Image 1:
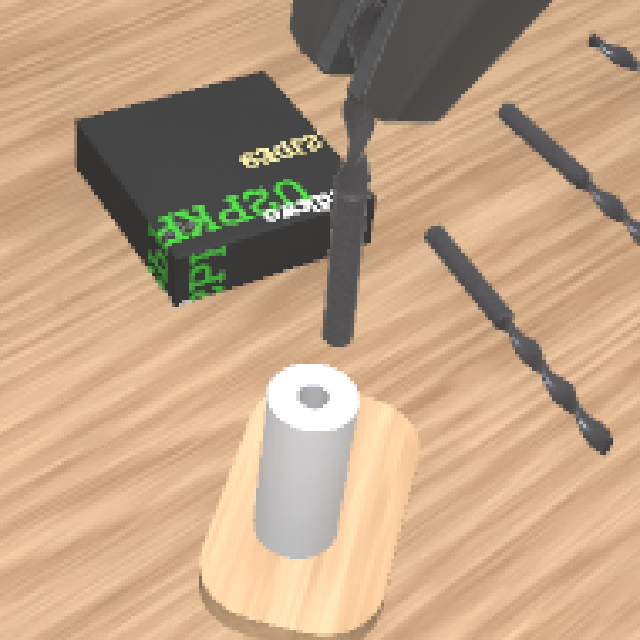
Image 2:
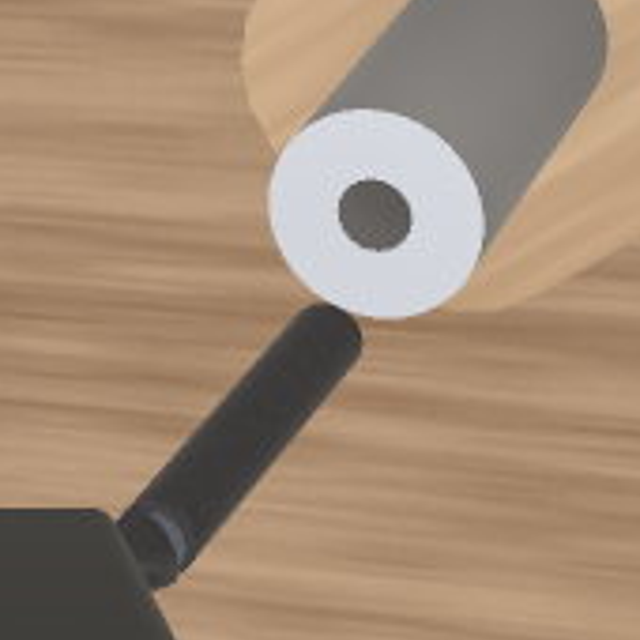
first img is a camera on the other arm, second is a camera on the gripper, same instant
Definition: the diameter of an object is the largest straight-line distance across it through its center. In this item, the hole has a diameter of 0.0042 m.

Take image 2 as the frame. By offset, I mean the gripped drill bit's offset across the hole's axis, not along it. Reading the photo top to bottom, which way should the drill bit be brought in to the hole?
Toward the top

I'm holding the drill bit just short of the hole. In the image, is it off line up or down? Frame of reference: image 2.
down

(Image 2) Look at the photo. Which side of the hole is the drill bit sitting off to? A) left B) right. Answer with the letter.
B

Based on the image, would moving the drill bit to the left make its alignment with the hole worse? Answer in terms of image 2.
No

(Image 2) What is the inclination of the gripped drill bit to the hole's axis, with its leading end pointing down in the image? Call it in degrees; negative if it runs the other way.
1

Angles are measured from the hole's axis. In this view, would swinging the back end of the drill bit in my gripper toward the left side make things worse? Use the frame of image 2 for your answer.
Yes

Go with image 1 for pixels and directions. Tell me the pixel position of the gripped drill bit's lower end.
[337, 338]

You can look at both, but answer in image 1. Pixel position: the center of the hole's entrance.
[313, 396]

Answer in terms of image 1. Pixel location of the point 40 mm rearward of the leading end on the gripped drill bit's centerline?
[362, 74]

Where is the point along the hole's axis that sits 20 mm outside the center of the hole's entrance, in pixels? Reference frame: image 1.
[328, 285]

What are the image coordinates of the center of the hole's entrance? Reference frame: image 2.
[374, 215]

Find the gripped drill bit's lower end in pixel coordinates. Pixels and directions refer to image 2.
[329, 335]

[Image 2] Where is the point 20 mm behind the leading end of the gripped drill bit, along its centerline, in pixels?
[188, 502]

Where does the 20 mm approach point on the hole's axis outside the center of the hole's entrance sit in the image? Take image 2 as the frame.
[254, 374]

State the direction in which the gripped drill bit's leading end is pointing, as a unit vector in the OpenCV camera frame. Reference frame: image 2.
[0.40, -0.49, 0.77]

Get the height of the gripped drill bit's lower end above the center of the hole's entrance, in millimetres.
12 mm

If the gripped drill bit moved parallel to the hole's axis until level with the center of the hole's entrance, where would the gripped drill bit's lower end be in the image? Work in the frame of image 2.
[395, 245]

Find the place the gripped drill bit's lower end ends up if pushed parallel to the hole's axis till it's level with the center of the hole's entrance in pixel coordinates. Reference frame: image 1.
[328, 400]

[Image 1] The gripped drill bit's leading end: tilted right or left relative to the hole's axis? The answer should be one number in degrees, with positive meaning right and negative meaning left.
2

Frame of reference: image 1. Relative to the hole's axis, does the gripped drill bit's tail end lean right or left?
left
